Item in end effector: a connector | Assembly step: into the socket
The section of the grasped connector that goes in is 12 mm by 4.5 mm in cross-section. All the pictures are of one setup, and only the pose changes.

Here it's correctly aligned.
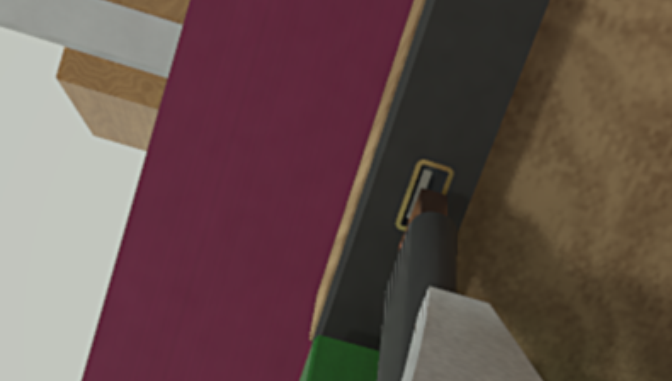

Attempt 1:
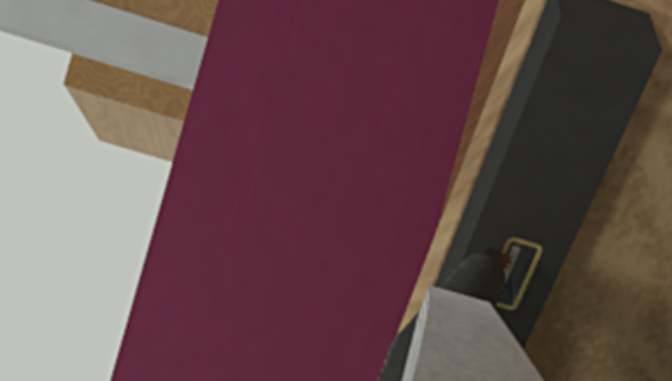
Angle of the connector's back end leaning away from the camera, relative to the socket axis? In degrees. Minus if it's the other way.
-15
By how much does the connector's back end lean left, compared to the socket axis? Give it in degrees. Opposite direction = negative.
+14
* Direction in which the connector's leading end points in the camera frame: [0.27, -0.34, 0.90]
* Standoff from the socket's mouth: 5.3 mm

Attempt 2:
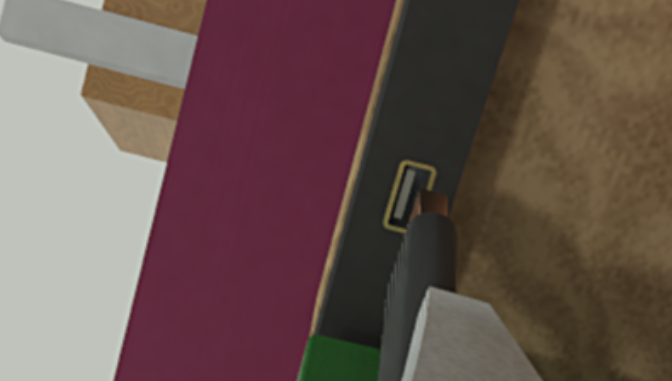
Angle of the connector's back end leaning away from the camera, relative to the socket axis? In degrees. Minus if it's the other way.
0
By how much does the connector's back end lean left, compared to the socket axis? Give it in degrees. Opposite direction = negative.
0
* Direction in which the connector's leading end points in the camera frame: [0.01, -0.58, 0.82]
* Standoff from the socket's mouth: 13.0 mm

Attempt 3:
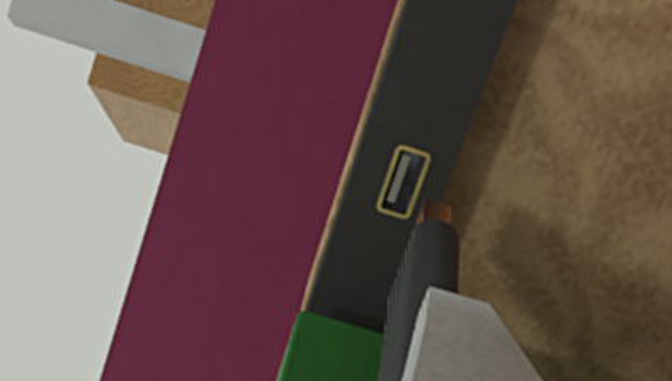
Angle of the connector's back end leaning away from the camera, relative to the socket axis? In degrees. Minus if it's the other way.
-2
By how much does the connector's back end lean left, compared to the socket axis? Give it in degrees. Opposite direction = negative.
0
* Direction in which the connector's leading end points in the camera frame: [0.03, -0.54, 0.84]
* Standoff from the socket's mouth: 18.8 mm

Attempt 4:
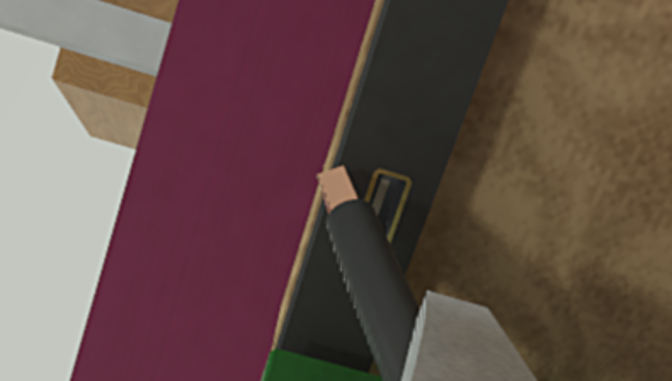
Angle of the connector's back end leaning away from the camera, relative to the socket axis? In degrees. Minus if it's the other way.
+5
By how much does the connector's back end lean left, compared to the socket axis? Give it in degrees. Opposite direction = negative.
-20
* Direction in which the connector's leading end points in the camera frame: [-0.30, -0.66, 0.69]
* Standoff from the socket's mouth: 5.1 mm

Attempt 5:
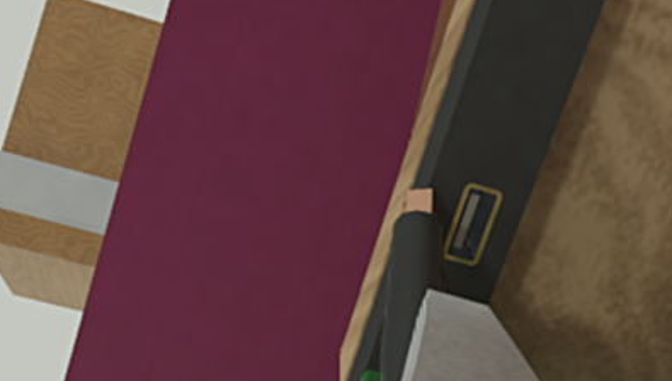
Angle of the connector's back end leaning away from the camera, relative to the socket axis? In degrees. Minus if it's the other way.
+6
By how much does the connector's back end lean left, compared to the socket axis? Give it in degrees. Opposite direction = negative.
+6
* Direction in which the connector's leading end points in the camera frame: [0.01, -0.58, 0.82]
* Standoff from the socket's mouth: 1.2 mm

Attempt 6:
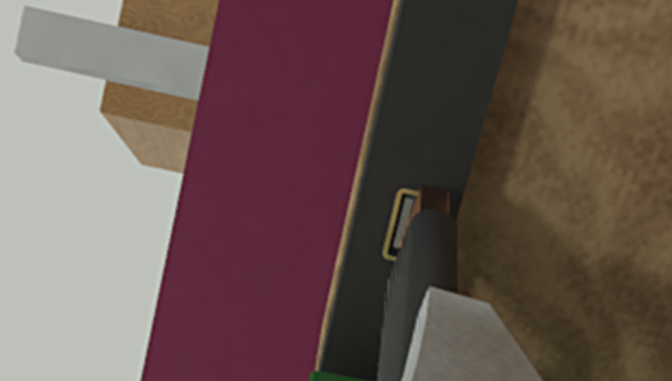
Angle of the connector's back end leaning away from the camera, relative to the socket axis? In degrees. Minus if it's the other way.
+1
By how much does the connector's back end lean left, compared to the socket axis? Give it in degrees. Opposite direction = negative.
0
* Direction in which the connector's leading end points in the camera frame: [0.02, -0.59, 0.80]
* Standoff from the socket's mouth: 4.0 mm

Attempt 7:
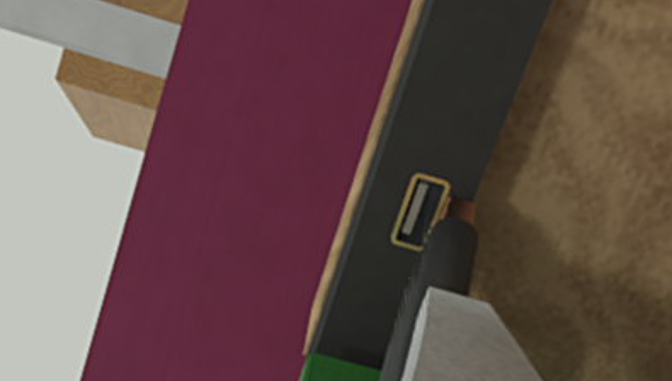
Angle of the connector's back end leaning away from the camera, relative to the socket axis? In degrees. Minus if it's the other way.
-1
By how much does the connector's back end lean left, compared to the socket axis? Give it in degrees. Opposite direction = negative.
+6
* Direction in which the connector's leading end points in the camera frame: [0.12, -0.55, 0.83]
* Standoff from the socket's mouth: 1.9 mm
